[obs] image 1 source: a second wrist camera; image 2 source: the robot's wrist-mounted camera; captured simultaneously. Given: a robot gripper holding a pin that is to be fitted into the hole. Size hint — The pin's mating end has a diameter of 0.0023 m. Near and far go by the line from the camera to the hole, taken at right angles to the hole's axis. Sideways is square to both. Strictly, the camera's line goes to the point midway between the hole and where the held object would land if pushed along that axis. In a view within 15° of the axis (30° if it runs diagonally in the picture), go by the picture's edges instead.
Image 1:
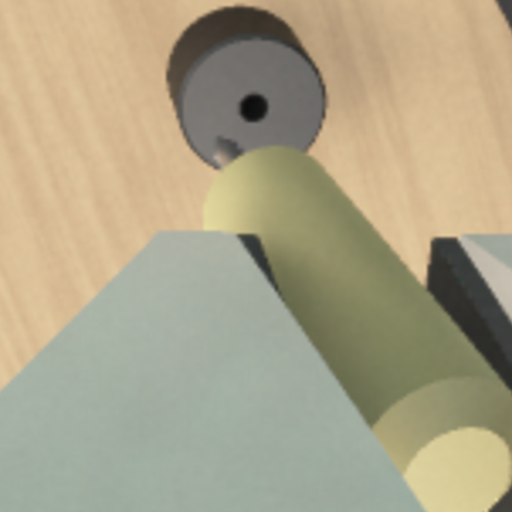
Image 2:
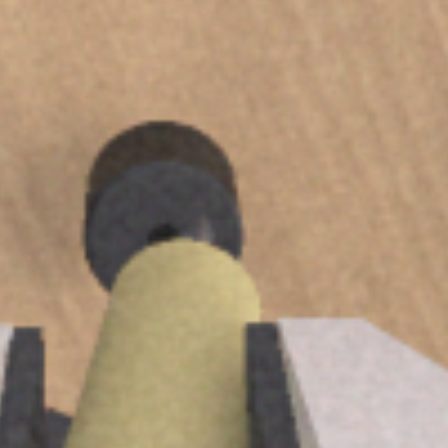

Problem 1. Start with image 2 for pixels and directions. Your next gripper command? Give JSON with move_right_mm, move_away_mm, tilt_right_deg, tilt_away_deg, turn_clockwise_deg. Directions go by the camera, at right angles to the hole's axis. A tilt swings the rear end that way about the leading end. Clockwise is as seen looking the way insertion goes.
{"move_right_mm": -3.3, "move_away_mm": 2.2, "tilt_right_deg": 7, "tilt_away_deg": 1, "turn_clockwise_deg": 0}

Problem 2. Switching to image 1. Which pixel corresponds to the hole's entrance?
[253, 108]

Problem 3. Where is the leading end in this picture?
[217, 138]

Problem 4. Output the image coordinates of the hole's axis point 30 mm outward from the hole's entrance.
[321, 253]

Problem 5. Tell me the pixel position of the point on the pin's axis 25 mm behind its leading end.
[306, 262]

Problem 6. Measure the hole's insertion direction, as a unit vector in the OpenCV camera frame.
[-0.03, -0.42, 0.91]

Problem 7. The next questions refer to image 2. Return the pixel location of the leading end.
[202, 217]

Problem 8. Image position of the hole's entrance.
[163, 239]

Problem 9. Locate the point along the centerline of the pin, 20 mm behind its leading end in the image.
[179, 341]

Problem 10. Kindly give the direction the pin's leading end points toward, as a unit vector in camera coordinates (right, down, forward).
[0.10, -0.17, 0.98]

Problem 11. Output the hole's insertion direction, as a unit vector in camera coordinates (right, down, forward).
[-0.03, -0.18, 0.98]

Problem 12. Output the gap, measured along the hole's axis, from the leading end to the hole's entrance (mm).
1.2 mm

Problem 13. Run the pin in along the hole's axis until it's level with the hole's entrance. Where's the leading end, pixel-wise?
[202, 211]

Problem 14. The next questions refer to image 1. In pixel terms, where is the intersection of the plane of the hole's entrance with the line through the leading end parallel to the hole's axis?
[215, 133]
